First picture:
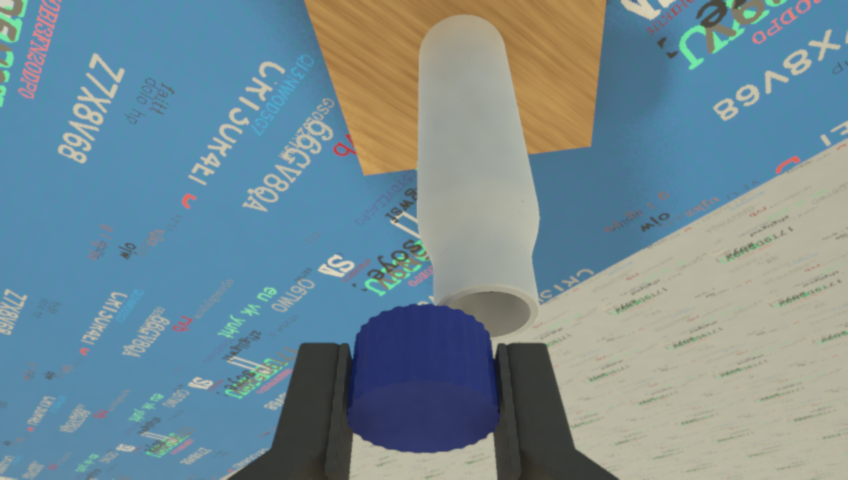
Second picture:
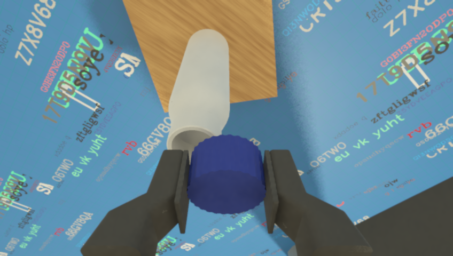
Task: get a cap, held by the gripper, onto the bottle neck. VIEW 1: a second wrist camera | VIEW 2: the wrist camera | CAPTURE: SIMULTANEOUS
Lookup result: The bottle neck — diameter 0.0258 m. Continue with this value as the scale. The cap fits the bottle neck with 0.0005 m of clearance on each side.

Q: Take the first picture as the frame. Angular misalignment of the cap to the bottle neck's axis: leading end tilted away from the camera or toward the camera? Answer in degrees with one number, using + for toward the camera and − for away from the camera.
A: -5
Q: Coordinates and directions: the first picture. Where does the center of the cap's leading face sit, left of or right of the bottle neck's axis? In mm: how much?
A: left, 15 mm
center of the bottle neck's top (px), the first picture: x=486, y=316
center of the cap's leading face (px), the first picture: x=423, y=346
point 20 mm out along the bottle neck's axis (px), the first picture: x=494, y=395
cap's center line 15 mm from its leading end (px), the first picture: x=423, y=406
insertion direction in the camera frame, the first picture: [0.00, -0.76, 0.65]
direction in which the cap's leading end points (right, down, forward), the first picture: [0.00, -0.69, 0.72]
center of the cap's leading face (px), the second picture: x=226, y=159
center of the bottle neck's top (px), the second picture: x=193, y=147
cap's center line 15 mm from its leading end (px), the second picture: x=226, y=187
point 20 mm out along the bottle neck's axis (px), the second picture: x=189, y=179
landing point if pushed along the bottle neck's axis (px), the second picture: x=226, y=147
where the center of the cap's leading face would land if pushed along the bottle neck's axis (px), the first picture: x=423, y=316
